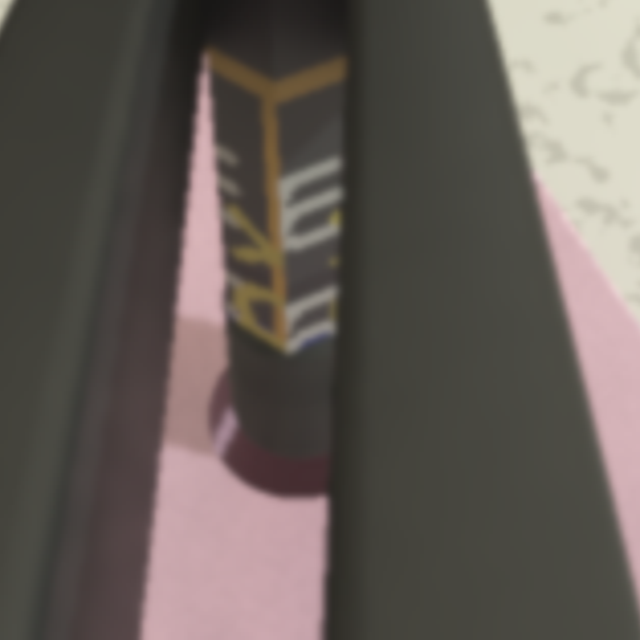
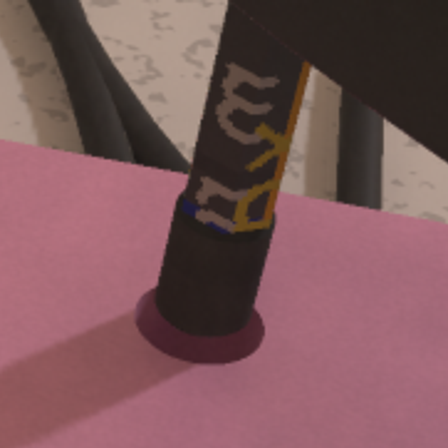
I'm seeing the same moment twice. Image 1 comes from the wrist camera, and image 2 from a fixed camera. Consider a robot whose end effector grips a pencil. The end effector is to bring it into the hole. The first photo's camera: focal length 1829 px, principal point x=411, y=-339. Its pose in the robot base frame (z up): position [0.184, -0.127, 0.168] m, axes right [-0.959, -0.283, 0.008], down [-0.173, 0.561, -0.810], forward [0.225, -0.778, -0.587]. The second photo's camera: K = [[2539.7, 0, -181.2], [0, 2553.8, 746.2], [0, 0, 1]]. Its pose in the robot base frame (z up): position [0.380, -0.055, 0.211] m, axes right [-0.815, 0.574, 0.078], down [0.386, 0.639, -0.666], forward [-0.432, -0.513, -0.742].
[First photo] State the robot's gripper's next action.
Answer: It's lined up and straight, so slide it straight in.
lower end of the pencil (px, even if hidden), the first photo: x=301, y=400
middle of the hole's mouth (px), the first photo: x=302, y=410
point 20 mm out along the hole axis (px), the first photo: x=294, y=242
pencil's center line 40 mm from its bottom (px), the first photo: x=285, y=27
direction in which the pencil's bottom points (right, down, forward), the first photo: [-0.01, 0.81, 0.59]
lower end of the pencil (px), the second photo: x=201, y=312
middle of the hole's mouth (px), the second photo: x=199, y=322
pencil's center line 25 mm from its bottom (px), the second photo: x=250, y=111
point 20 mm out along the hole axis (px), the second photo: x=237, y=164
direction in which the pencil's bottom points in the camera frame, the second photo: [-0.08, 0.66, 0.74]
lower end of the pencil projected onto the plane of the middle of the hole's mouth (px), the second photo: x=199, y=322
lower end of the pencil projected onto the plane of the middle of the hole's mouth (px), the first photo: x=302, y=409
